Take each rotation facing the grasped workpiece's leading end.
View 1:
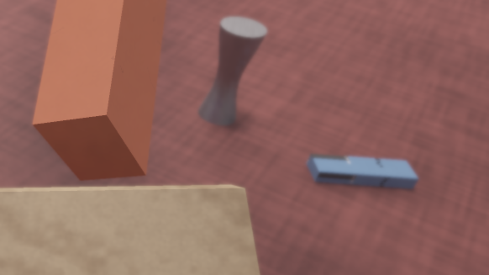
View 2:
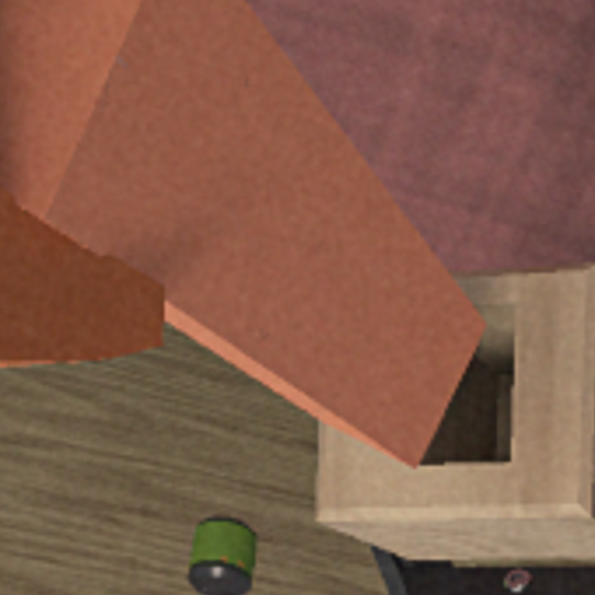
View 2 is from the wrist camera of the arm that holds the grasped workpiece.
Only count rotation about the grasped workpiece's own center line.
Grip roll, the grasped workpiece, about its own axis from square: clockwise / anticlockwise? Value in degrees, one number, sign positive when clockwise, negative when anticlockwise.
-25
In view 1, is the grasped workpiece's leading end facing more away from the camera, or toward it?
toward
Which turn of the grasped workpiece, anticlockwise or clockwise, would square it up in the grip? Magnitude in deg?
clockwise, 25 degrees
